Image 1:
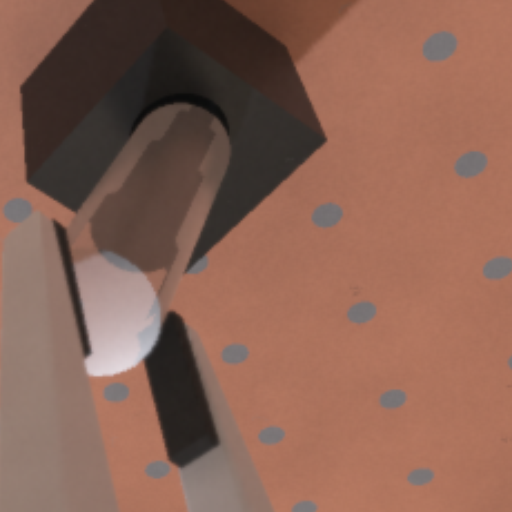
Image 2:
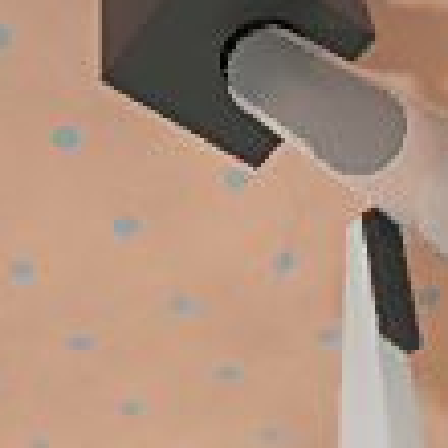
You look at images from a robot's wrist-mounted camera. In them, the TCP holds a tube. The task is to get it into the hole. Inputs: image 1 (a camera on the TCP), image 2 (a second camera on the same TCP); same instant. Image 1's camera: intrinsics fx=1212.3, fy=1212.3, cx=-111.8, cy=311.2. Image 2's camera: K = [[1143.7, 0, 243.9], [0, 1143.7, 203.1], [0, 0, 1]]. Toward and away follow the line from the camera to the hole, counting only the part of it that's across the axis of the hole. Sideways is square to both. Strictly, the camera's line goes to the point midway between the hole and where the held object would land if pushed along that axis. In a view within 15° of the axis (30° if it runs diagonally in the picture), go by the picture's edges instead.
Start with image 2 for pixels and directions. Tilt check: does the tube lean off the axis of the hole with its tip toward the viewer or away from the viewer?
Away

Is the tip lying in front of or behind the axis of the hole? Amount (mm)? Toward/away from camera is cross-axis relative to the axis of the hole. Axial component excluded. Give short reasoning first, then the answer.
Image 2: tip at [267, 70], hole at [265, 59]
Image 1: tip at [181, 149], hole at [178, 136]
Let g be the gap along the axis, d the offset away from image 2's camera, and s the offset to the right in image 2
s ≈ 0.0 mm
In image 2 it looks 1.9 mm out along the axis: 0.52 g + 0.85 d = 1.9
In image 1 it looks -0.1 mm across the axis (right is positive): 0.99 d + 0.11 s = -0.1
Solving: g = 3.8 mm, d = -0.1 mm
Final answer: 0.1 mm in front

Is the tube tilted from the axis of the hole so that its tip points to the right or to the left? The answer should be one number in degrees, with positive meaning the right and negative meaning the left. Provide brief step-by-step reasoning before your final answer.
Tip at [267, 70]
50 mm back along its center line: [412, 160]
If it were straight, that would be at [308, 275]
The difference has a component of 122.4 px to the right
At about 7.98 px/mm, that's 122.4 / 7.98 = 15.3 mm
Its back end leans asin(15.3 / 50) = 18° that way, so its tip points to the left
Final answer: -18
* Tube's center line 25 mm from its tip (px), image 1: [153, 199]
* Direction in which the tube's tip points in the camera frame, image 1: [0.35, -0.38, 0.85]
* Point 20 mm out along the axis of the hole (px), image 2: [278, 127]
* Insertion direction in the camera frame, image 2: [-0.09, -0.62, 0.78]
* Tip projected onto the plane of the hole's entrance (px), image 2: [265, 58]
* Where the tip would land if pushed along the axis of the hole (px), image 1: [178, 136]

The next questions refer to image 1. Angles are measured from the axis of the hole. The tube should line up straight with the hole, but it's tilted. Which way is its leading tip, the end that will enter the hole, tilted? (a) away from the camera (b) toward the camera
a

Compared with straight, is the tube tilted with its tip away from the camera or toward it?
It's tilted with its tip away from the camera.

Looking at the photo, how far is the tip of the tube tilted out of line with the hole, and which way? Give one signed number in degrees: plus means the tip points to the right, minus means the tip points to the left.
12°
